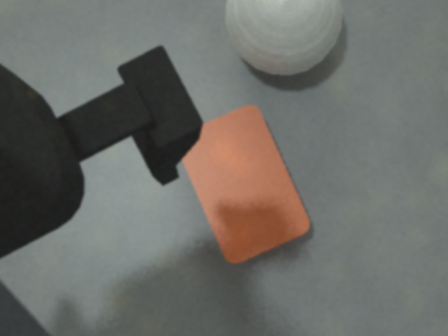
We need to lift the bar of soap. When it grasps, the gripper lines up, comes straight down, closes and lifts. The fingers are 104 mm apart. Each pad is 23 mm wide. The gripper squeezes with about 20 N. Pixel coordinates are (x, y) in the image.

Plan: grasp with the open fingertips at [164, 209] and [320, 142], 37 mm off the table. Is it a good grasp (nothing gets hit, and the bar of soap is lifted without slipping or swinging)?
No.
